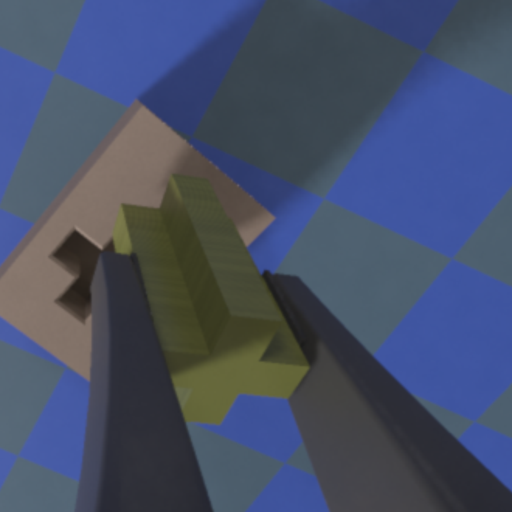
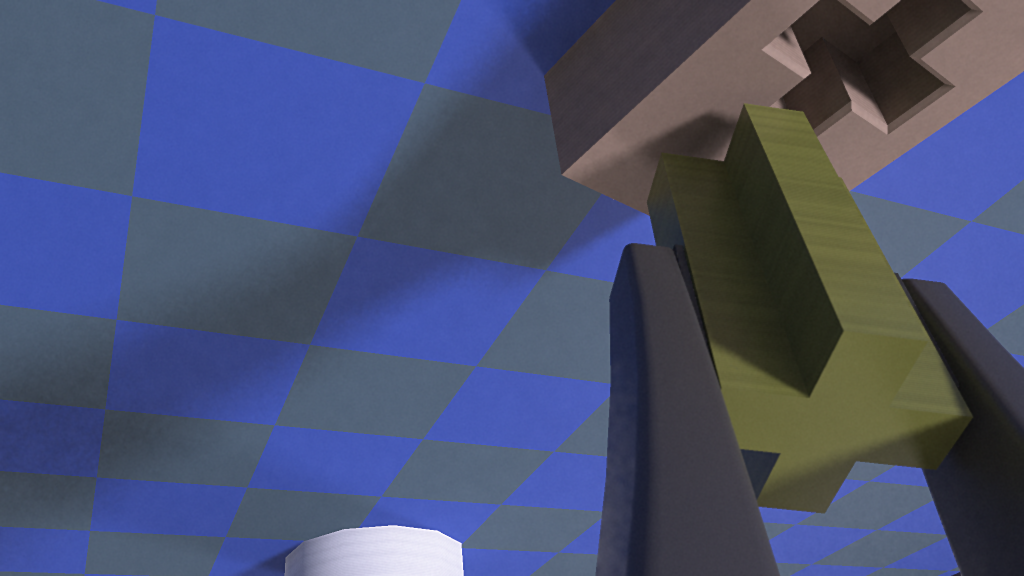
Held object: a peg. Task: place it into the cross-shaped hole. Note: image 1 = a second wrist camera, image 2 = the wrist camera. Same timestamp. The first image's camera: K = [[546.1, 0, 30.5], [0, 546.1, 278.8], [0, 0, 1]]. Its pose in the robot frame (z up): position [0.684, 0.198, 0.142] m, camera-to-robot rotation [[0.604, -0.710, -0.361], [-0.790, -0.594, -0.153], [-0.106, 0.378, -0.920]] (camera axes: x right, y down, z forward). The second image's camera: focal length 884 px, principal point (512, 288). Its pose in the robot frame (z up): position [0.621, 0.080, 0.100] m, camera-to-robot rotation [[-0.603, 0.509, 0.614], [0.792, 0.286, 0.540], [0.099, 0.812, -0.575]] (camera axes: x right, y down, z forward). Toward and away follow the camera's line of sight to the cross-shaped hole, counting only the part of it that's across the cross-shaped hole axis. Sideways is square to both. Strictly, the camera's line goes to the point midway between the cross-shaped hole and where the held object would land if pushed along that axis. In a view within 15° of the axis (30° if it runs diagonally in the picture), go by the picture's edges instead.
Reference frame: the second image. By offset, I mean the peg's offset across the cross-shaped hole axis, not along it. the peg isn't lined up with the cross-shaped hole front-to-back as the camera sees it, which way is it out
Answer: back, away from the camera

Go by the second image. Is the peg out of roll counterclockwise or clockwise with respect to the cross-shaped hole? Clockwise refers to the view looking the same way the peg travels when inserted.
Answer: Counterclockwise

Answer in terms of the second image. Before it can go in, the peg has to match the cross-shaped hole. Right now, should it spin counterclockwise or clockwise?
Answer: clockwise

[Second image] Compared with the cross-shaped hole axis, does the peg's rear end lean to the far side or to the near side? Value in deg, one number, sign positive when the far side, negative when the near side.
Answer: -17

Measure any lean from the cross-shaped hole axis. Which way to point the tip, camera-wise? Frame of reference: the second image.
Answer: Toward the camera.

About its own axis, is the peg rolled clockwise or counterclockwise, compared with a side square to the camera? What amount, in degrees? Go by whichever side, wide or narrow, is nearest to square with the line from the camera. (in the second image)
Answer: Clockwise, 34°
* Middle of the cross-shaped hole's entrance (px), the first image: (104, 275)
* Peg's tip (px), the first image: (171, 225)
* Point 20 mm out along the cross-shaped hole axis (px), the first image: (106, 311)
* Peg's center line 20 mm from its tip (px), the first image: (192, 284)
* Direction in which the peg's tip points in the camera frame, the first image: [0.00, -0.62, 0.78]
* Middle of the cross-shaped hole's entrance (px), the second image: (862, 68)
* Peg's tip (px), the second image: (743, 189)
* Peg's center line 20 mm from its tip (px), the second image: (778, 283)
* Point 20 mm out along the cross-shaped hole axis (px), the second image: (921, 190)
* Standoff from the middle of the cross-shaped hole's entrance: 5.8 mm
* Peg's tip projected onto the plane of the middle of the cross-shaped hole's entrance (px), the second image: (732, 158)
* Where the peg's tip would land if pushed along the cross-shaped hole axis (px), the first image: (167, 218)

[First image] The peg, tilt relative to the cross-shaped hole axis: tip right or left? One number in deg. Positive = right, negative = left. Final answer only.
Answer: -1

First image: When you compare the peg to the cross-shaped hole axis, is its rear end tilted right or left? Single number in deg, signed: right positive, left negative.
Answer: 1
